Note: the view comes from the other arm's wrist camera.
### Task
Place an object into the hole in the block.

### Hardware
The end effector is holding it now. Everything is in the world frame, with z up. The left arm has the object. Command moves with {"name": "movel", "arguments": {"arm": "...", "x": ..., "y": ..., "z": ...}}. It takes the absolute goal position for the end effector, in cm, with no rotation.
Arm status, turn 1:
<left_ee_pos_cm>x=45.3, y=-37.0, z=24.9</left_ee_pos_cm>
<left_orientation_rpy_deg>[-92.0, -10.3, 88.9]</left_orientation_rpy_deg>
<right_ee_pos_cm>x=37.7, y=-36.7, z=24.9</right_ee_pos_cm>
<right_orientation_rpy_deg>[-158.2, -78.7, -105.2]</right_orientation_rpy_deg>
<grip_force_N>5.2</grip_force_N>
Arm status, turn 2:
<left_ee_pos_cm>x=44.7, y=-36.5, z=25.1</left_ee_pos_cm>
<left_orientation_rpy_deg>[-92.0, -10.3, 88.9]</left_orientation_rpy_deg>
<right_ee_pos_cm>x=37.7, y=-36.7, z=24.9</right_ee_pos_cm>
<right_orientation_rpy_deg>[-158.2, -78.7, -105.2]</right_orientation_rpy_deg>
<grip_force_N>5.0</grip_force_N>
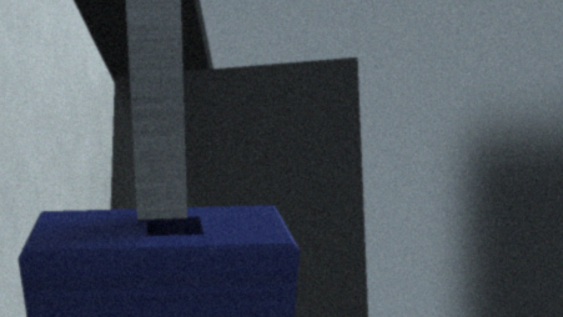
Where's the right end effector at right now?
x=37.7, y=-36.7, z=24.9

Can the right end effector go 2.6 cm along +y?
{"name": "movel", "arguments": {"arm": "right", "x": 37.7, "y": -34.1, "z": 24.9}}

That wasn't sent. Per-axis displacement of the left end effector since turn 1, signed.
x=-0.6, y=0.5, z=0.2
